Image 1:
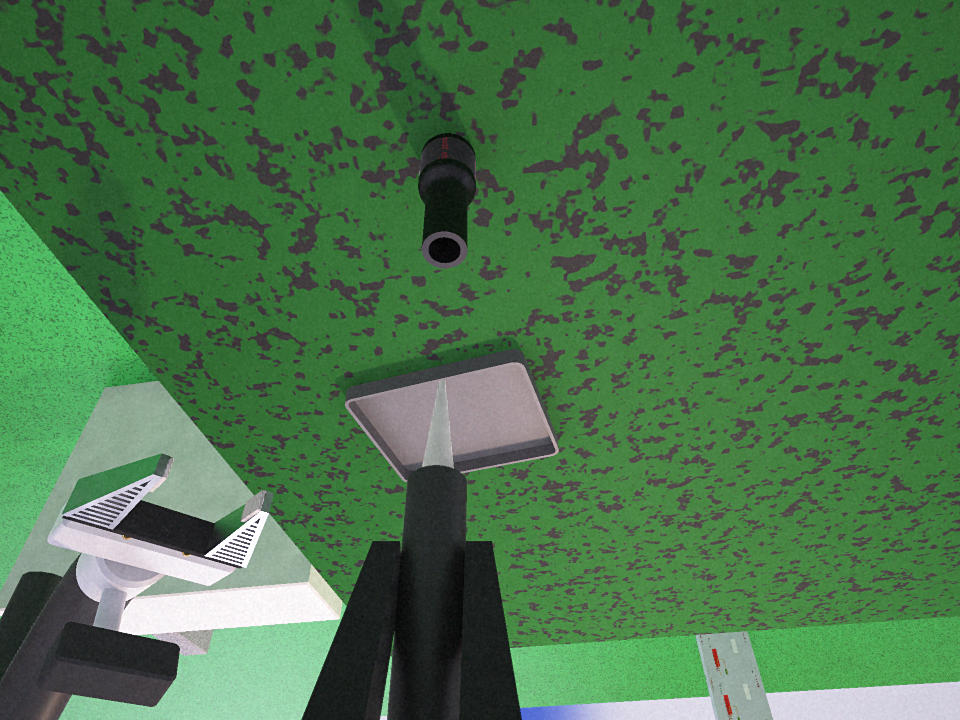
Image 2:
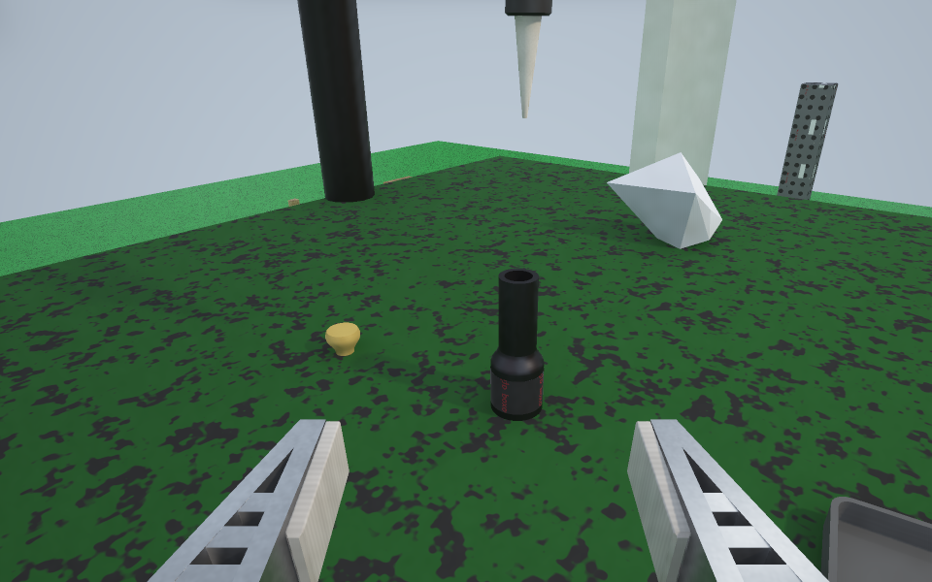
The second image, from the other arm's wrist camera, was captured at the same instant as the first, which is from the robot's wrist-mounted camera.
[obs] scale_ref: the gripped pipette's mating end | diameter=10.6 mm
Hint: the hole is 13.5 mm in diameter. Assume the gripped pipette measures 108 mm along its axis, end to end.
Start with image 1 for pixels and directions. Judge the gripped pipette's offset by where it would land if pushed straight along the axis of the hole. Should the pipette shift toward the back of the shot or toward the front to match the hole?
Toward the front
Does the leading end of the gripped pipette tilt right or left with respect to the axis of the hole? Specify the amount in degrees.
Right, 1 deg
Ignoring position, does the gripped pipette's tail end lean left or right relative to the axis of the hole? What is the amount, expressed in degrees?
Left, 1 deg
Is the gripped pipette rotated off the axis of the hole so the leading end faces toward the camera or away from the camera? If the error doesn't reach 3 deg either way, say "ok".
ok
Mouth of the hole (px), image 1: [444, 250]
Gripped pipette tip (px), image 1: [442, 381]
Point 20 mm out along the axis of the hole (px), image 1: [443, 281]
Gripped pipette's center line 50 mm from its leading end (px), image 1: [435, 515]
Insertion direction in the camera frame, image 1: [-0.01, -0.73, 0.68]
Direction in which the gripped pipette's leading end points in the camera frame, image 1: [0.00, -0.76, 0.65]
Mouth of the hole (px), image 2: [518, 275]
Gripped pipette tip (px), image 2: [524, 117]
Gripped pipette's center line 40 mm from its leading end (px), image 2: [528, 9]
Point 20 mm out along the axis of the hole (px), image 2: [519, 235]
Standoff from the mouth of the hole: 7.2 cm
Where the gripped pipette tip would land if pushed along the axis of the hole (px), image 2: [521, 275]
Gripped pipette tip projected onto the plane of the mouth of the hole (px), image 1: [447, 252]
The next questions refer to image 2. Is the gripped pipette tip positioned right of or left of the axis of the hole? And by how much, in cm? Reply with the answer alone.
Right, 0.1 cm
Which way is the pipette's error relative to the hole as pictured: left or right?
Right
